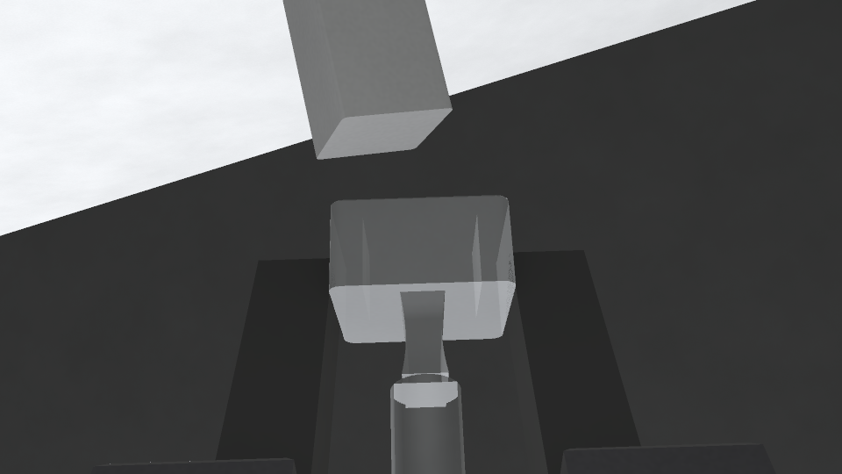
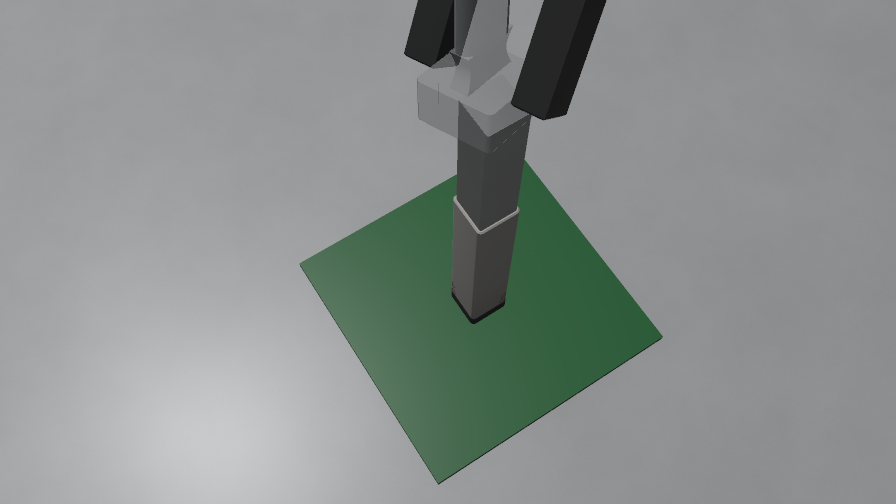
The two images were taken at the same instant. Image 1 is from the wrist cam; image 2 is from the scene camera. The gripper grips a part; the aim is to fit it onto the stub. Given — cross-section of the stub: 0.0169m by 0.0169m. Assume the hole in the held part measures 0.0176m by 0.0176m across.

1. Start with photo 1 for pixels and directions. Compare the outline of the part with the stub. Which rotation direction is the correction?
Clockwise

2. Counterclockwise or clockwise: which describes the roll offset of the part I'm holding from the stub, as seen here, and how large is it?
Counterclockwise, 19°.

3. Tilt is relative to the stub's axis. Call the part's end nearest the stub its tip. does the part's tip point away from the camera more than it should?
yes

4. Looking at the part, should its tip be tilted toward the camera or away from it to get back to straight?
toward

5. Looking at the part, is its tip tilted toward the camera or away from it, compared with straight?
away

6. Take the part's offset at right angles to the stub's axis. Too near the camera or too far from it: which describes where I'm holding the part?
Too far from it.

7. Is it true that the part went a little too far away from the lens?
Yes

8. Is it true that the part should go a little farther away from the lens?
No

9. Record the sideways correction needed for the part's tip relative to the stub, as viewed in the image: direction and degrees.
Left, 10°

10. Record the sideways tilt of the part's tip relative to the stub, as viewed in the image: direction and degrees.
Right, 10°

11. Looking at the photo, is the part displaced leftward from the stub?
No
